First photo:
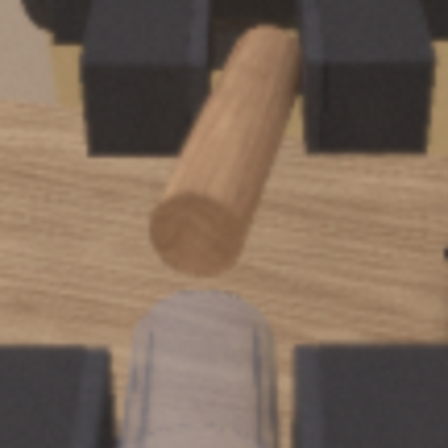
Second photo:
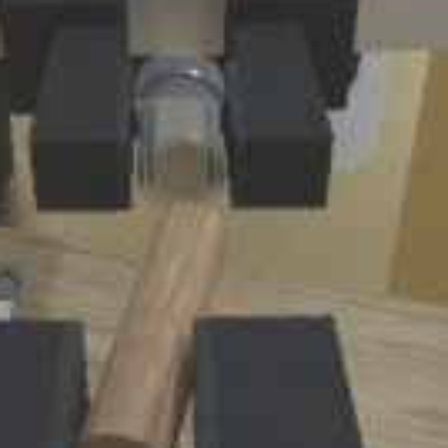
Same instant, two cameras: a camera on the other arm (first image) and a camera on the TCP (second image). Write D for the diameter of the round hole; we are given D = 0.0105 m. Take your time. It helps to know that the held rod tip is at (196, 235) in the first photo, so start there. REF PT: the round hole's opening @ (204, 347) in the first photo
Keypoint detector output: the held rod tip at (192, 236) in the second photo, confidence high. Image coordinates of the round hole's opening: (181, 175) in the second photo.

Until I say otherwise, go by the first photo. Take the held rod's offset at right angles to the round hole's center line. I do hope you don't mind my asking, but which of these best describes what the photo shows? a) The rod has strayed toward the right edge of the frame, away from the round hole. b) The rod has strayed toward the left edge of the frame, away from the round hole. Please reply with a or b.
b
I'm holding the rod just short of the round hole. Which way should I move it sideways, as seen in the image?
Right.
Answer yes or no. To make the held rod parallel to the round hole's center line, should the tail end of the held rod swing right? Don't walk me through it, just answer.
no
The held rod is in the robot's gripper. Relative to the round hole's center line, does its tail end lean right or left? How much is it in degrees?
11° right
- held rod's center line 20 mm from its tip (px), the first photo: (232, 150)
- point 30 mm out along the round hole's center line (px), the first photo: (210, 191)
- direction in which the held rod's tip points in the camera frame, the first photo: [-0.19, 0.64, -0.74]
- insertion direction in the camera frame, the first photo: [-0.01, 0.66, -0.75]
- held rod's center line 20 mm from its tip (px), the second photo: (165, 322)
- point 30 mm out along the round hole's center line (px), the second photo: (184, 287)
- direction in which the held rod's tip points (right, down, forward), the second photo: [0.19, -0.66, 0.73]
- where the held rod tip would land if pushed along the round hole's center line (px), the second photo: (189, 170)
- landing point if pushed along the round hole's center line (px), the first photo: (190, 340)
